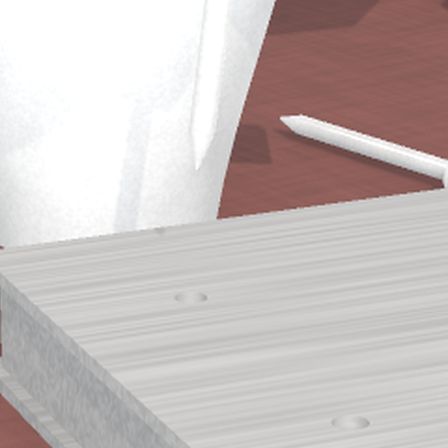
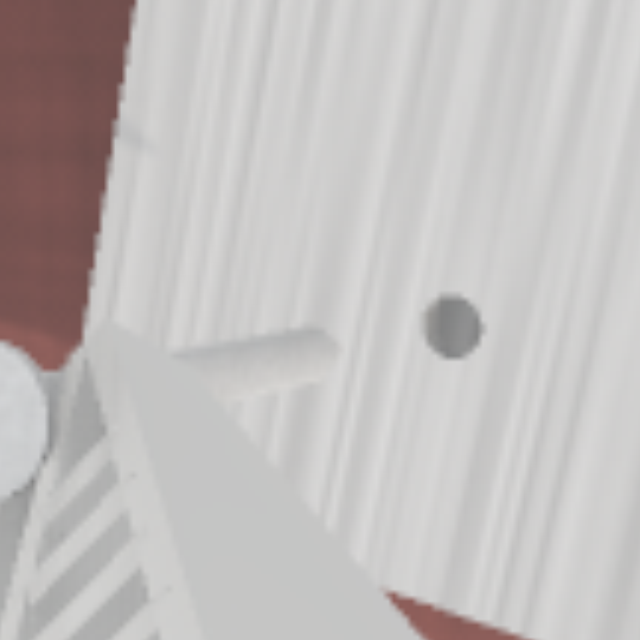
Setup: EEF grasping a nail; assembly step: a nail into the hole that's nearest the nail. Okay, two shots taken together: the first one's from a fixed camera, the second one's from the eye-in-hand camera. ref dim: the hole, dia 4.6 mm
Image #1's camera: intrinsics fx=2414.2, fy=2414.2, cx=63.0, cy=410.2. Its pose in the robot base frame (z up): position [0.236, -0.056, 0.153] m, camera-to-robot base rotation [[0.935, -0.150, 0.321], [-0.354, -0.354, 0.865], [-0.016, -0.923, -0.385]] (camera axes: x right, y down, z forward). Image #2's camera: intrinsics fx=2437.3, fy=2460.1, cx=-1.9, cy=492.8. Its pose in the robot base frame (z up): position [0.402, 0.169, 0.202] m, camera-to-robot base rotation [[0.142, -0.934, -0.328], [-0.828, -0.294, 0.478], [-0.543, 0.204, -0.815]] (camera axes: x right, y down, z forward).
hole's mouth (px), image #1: [190, 297]
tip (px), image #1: [196, 169]
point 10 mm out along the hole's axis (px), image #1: [191, 227]
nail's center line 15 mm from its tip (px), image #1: [210, 60]
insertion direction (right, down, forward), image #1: [0.02, 0.92, 0.38]
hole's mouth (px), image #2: [452, 326]
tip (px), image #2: [339, 348]
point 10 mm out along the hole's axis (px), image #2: [394, 348]
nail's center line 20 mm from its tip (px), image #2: [216, 373]
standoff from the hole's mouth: 17.9 mm
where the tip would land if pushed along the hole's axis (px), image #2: [446, 309]
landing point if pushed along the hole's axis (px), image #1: [196, 294]
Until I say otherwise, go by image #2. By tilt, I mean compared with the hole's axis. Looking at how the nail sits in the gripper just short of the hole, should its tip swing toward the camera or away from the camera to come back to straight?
Its tip should swing 6° toward the camera.
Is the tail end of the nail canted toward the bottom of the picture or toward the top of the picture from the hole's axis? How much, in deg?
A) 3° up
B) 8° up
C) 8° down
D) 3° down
A
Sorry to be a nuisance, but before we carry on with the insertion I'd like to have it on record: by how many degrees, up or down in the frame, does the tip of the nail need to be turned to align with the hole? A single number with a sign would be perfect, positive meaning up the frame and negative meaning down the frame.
+3°
